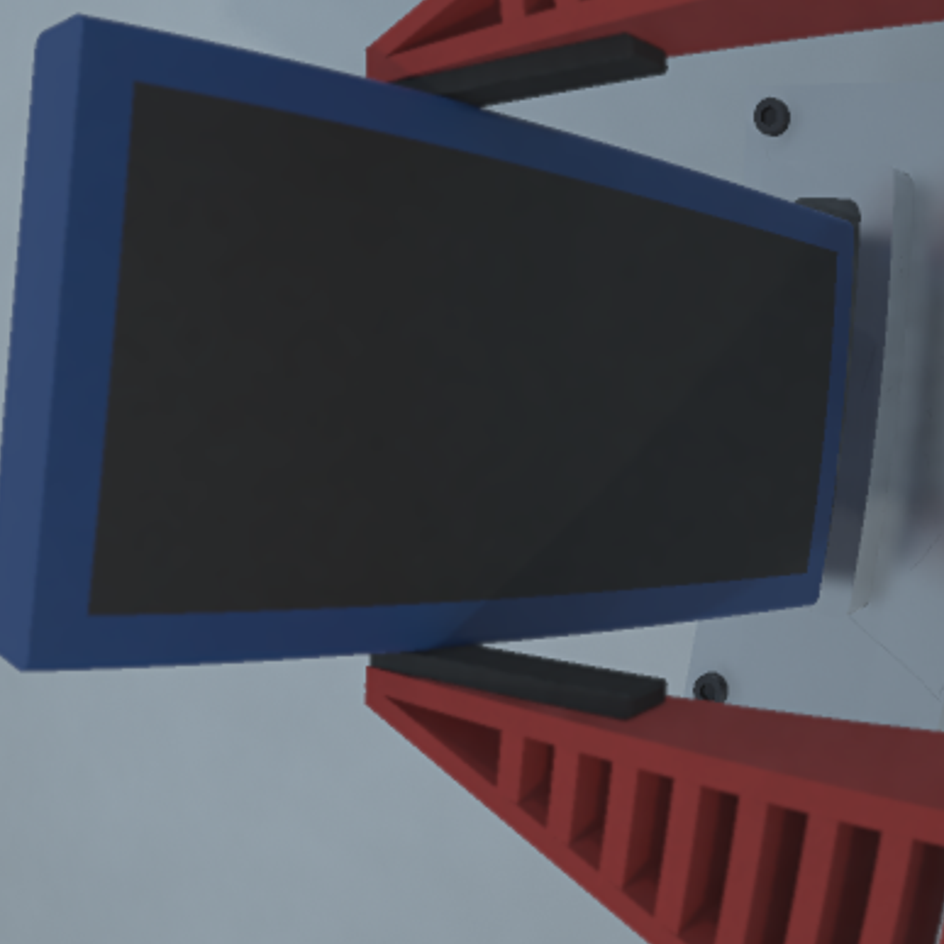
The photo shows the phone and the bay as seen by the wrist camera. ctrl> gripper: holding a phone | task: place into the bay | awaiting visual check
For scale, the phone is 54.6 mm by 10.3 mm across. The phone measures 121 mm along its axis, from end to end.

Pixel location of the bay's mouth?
(812, 385)

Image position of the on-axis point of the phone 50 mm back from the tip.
(602, 391)

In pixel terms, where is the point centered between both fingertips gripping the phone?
(397, 376)

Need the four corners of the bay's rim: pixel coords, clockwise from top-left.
(790, 196), (861, 199), (822, 578), (754, 562)

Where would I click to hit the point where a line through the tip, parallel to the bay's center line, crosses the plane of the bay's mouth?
(833, 410)

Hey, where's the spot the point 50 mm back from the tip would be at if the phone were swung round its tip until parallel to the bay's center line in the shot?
(656, 420)

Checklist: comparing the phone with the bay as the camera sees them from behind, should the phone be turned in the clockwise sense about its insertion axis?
Yes

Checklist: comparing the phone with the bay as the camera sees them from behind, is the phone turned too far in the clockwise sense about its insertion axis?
No

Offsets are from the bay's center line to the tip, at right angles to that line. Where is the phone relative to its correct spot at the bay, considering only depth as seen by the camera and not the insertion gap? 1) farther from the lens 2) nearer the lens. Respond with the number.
2

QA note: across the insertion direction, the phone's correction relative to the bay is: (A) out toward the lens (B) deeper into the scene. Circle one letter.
B

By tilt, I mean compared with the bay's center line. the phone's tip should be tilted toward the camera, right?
no

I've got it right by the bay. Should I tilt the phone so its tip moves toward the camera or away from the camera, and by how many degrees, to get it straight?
Tip away from the camera, 8.8°

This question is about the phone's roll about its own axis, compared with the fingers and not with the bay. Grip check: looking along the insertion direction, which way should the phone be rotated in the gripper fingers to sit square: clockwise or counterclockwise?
Counterclockwise

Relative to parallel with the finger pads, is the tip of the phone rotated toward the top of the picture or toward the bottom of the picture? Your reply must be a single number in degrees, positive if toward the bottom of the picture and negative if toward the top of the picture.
3.7
